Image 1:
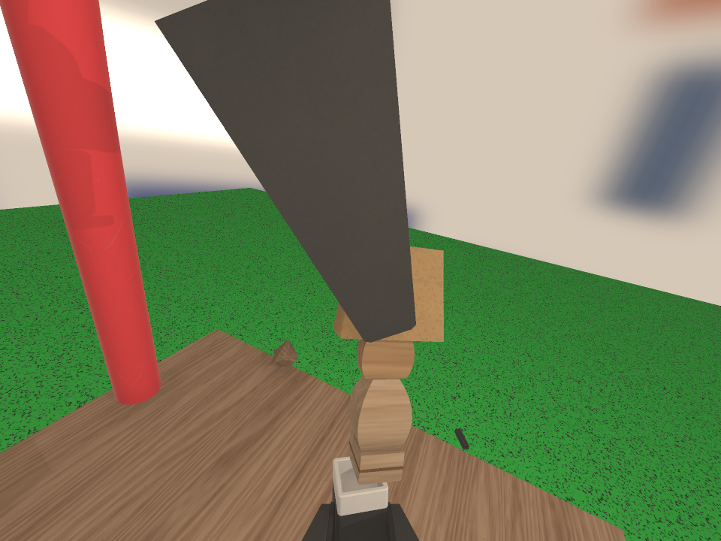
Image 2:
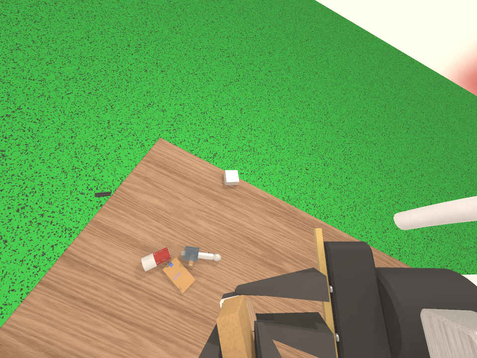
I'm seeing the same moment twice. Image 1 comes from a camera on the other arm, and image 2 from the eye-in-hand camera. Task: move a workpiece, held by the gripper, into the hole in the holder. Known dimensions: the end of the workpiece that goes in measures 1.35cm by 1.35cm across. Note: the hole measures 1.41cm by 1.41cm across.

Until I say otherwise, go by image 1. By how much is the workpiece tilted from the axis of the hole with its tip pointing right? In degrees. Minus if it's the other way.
-5
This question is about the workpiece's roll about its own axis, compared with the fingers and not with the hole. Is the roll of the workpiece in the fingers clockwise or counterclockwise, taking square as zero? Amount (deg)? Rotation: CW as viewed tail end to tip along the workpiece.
14 degrees counterclockwise
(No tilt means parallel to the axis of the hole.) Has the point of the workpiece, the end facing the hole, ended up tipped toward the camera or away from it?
Toward the camera
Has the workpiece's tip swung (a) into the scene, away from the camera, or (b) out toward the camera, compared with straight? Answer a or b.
b
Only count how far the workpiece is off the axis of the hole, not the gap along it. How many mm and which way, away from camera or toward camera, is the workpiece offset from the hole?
12.4 mm toward the camera.
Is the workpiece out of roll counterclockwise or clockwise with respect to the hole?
counterclockwise
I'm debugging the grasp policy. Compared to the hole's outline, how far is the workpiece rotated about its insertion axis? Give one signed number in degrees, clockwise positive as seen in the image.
-3°
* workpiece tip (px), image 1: (373, 467)
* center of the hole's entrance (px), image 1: (359, 472)
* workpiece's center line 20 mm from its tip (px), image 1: (379, 405)
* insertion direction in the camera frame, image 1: [-0.02, 1.00, 0.10]
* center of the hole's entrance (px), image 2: (231, 311)
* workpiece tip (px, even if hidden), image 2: (245, 310)
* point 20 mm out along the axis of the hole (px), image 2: (229, 320)
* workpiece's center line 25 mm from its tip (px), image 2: (243, 320)
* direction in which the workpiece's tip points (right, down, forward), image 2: [0.12, 0.38, 0.92]
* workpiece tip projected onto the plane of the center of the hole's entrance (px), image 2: (246, 305)
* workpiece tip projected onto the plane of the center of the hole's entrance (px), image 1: (372, 504)
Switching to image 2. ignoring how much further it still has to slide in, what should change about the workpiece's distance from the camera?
make it farther
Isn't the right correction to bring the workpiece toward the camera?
No
